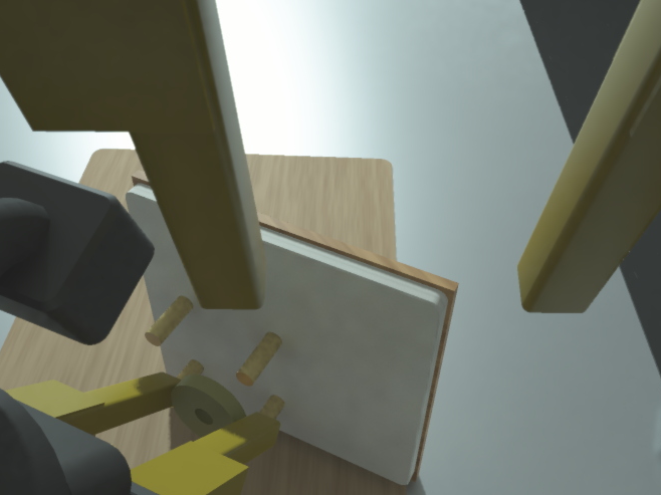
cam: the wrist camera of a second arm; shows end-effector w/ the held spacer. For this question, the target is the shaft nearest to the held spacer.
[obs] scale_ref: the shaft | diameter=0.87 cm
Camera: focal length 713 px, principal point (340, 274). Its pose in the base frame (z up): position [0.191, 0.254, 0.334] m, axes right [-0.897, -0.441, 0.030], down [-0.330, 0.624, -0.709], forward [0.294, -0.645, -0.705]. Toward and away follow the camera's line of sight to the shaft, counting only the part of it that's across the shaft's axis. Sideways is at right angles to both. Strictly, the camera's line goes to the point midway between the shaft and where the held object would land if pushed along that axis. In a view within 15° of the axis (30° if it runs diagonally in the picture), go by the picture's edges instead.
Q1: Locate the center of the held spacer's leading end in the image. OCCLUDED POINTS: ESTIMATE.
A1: (214, 404)

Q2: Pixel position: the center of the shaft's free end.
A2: (244, 379)

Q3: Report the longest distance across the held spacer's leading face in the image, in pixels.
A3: 81

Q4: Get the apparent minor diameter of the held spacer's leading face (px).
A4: 39

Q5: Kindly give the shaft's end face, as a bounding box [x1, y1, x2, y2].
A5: [235, 372, 253, 386]

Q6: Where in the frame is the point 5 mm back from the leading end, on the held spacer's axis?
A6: (207, 413)

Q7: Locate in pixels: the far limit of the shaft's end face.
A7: (241, 383)

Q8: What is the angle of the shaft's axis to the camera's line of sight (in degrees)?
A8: 61

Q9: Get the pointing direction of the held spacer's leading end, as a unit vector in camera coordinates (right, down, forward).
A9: [0.48, -0.56, 0.67]

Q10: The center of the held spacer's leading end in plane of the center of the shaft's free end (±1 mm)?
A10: no

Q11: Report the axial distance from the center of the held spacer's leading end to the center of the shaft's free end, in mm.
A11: 17.1

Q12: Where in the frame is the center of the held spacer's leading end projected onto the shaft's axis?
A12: (222, 408)

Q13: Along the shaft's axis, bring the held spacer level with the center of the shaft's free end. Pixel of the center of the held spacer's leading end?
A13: (235, 375)

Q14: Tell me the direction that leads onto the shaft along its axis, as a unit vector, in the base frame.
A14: [0.00, -1.00, 0.00]

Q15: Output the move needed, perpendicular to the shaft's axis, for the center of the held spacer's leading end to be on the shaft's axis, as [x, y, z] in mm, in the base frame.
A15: [-4.4, 0.0, 0.3]

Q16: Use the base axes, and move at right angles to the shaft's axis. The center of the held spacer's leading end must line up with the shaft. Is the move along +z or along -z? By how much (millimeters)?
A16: 0.3 mm +z

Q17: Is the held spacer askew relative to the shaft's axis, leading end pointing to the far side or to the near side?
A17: far side
